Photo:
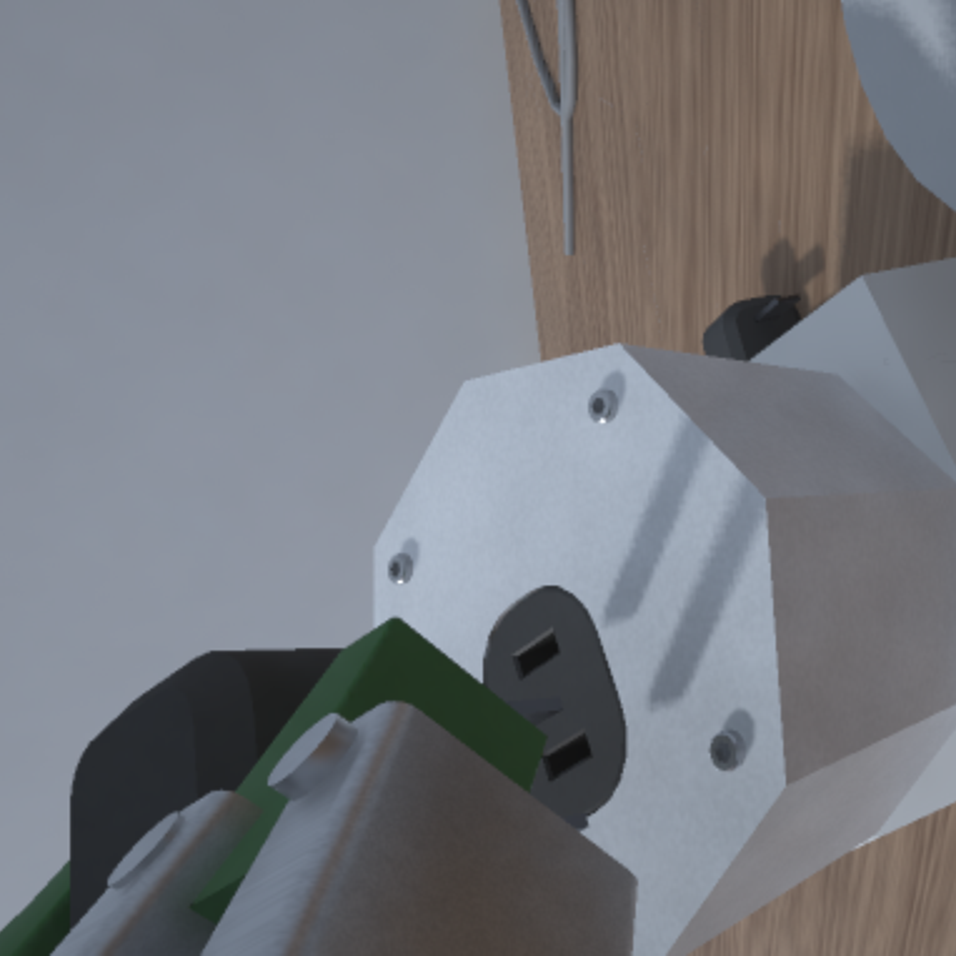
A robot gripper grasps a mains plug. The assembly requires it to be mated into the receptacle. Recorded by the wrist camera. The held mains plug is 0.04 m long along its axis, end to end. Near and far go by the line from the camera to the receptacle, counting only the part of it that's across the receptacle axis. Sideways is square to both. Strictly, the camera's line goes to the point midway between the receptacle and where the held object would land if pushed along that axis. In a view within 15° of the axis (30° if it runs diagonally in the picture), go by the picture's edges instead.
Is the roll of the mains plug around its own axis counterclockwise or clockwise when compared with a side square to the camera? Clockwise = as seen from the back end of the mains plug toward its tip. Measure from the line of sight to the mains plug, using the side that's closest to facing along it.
counterclockwise
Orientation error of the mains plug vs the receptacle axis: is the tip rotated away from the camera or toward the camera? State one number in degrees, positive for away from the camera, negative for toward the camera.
6
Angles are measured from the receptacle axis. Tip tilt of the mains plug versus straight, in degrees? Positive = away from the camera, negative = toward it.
+6°
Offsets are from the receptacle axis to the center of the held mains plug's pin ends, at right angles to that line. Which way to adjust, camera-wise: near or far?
Far.
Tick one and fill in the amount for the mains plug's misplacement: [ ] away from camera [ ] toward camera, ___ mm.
Toward camera, 6.3 mm
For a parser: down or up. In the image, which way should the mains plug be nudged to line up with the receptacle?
up
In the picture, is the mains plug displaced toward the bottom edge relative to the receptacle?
Yes
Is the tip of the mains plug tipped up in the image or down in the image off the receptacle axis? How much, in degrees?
7° down
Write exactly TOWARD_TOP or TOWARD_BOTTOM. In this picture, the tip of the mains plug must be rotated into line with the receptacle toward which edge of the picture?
TOWARD_TOP
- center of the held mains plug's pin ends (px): (556, 770)
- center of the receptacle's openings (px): (550, 704)
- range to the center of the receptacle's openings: 13.1 cm
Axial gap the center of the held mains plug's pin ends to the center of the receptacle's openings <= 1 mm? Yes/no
no
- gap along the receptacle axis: 5.7 mm
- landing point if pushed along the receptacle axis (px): (597, 756)
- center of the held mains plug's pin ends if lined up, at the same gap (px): (509, 715)
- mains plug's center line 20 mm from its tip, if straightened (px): (376, 831)
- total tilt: 9°
